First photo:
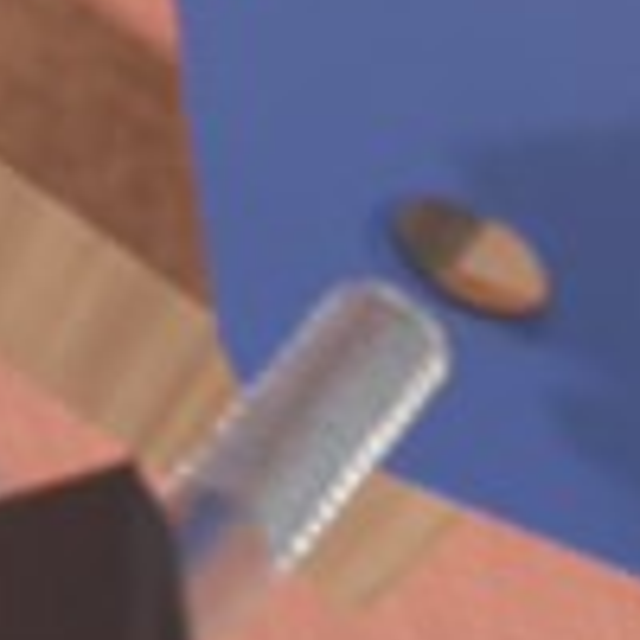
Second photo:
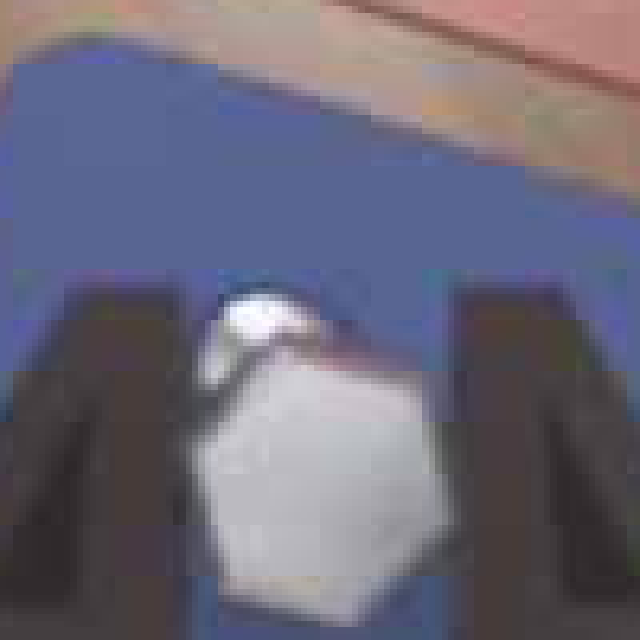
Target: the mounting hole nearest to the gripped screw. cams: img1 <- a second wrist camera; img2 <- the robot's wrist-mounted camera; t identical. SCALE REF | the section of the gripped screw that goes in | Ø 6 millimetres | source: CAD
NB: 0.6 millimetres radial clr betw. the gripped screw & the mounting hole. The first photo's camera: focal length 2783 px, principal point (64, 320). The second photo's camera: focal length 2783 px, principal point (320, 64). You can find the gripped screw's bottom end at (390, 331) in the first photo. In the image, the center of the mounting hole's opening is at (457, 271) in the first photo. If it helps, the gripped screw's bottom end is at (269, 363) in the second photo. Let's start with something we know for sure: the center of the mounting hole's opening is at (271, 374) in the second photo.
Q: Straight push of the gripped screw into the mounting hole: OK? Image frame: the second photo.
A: Not yet. Swing the gripped screw's back end 5° to the left, pivoting on its tip. Move the gripped screw 1.2 mm toward the bottom of the picture. Then slide it straight in.

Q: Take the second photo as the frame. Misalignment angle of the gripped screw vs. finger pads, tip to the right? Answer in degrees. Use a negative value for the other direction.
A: -5
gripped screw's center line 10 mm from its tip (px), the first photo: (261, 486)
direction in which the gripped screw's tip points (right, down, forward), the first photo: [0.58, -0.62, 0.53]
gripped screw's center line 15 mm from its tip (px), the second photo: (295, 423)
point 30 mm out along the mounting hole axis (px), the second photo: (257, 523)
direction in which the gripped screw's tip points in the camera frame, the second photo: [-0.09, -0.05, 0.99]
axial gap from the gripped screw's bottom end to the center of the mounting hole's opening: 3.8 mm
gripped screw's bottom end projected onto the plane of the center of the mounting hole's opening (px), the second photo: (270, 348)
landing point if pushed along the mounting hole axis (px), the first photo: (433, 268)
